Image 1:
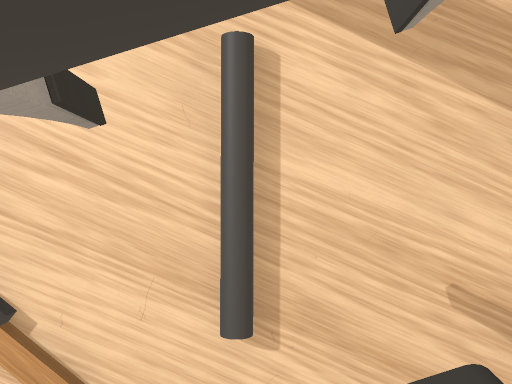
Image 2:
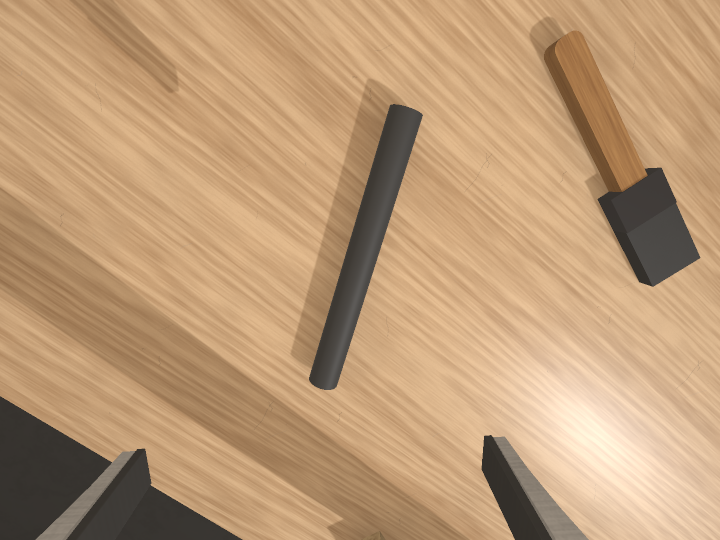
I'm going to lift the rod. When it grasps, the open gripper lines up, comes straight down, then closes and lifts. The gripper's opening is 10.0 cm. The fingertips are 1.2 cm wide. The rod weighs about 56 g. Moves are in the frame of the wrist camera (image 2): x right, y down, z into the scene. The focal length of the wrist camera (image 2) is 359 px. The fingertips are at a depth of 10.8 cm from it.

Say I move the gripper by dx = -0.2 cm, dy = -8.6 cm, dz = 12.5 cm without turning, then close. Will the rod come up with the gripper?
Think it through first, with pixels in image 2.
Open fingertips: [260, 226] and [414, 224]
Their height above the table: 0.6 cm
Way in: clear.
The fingers overlap it by 1.5 cm from their tips.
Width at the pads: 2.2 cm
Once gripped, the pads press on it about 10° from head-on.
Weight: about 56 g
Center of mass: [361, 257], 2.2 cm horizontally from the middle of where it's gripped
The pads can hold that.
Answer: Yes.
